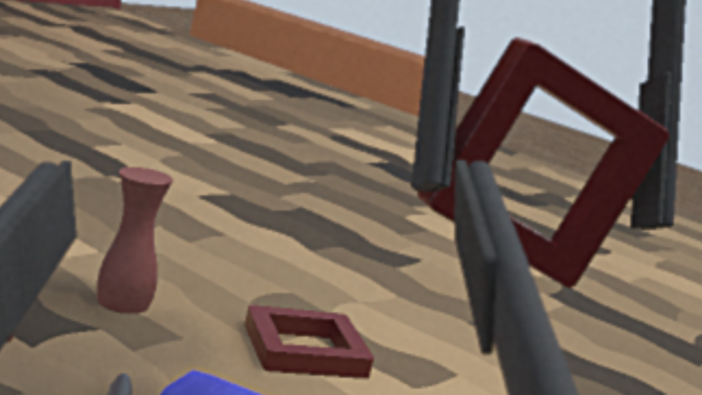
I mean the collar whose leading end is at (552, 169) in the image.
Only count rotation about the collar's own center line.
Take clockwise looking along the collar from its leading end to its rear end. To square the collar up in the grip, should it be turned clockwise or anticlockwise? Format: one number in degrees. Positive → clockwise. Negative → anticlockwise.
-19

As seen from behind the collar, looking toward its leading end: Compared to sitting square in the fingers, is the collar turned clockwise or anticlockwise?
Anticlockwise
